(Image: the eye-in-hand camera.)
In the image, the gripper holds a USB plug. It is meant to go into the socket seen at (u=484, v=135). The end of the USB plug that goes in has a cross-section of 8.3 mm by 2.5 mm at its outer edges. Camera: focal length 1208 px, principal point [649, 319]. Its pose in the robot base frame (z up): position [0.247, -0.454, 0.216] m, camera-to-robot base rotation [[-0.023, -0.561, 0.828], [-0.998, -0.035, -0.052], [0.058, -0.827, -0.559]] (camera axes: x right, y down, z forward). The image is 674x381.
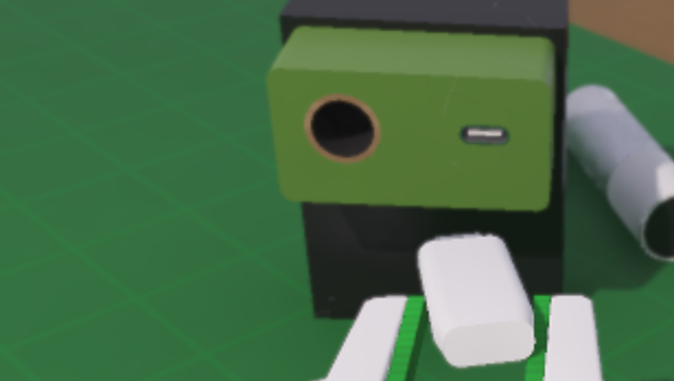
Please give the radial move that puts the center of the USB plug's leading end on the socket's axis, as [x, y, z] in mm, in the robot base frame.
[0.0, 1.5, -10.1]
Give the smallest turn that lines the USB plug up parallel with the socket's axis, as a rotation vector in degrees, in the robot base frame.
[0, -13, -12]
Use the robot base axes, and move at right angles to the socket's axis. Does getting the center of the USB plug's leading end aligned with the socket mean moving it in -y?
no
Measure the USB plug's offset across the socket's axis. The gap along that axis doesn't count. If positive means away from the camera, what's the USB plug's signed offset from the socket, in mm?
-10 mm
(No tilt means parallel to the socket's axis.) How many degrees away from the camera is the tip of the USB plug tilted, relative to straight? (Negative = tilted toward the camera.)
15°
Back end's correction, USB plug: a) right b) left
b
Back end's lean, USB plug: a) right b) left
a
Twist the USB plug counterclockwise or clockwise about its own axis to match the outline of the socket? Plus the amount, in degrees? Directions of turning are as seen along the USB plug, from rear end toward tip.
3 degrees clockwise
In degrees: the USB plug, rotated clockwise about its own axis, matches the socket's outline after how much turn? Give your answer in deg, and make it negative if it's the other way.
3
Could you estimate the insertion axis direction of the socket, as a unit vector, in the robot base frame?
[1.00, 0.00, 0.00]
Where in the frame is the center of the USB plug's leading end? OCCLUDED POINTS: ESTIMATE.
[458, 242]
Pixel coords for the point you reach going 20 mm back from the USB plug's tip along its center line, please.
[471, 286]
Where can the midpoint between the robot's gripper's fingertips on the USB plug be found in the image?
[480, 306]
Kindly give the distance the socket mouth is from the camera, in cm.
24.6 cm
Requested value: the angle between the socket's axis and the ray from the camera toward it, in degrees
26
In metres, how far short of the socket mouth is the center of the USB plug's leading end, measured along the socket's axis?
0.059 m
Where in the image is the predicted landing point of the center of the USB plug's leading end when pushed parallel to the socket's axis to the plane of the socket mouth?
[491, 88]
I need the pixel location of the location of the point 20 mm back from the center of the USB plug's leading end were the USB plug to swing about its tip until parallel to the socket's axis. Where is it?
[442, 314]
